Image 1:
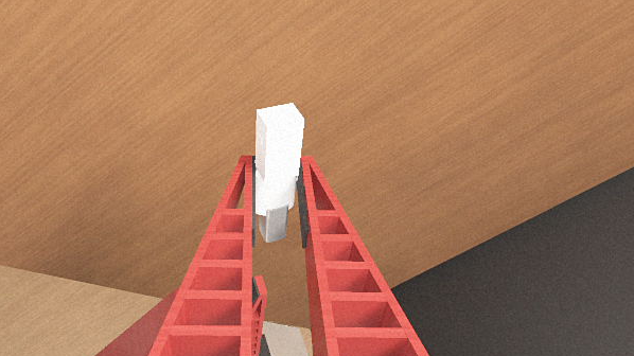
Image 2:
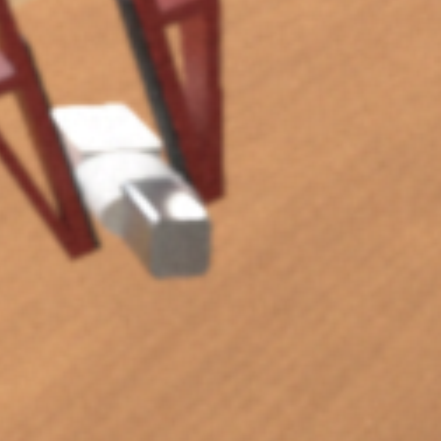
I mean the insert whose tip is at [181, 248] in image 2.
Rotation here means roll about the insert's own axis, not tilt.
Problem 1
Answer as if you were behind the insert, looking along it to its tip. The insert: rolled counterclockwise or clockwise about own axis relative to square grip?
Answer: counterclockwise

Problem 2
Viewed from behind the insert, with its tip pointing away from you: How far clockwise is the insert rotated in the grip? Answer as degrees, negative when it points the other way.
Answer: -20
